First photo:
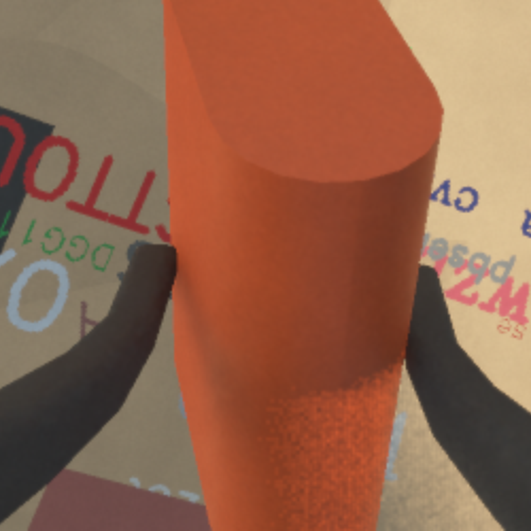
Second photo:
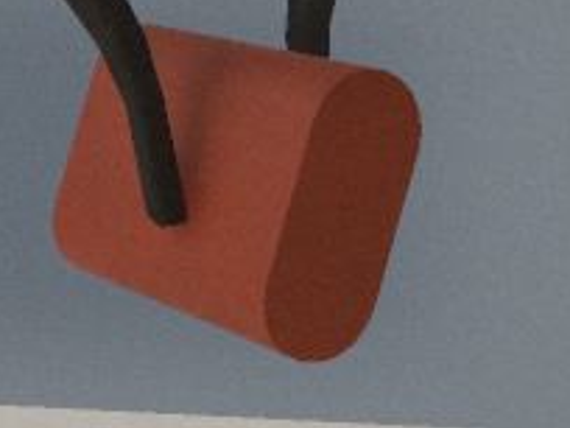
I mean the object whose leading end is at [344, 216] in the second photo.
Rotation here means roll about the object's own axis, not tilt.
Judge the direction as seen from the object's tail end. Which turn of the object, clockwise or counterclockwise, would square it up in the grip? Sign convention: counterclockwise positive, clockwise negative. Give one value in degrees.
-17.9
